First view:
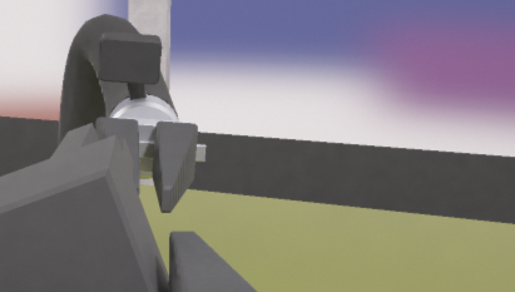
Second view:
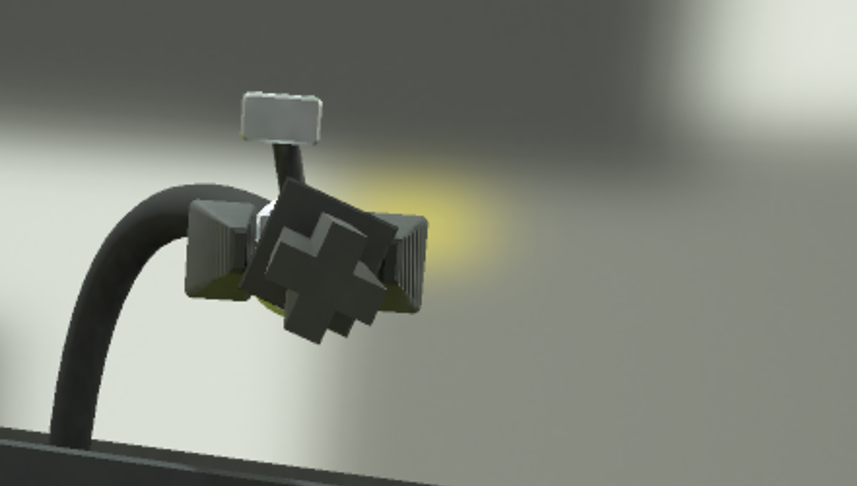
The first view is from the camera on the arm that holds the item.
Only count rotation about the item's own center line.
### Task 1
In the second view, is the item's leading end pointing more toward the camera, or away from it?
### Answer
toward
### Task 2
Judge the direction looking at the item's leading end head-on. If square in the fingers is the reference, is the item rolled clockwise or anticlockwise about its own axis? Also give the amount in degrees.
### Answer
clockwise, 20 degrees
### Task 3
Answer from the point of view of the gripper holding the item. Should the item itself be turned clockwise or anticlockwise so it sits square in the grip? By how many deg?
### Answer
clockwise, 20 degrees
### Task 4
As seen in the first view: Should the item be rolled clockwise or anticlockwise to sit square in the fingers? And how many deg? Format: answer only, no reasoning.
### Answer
clockwise, 20 degrees
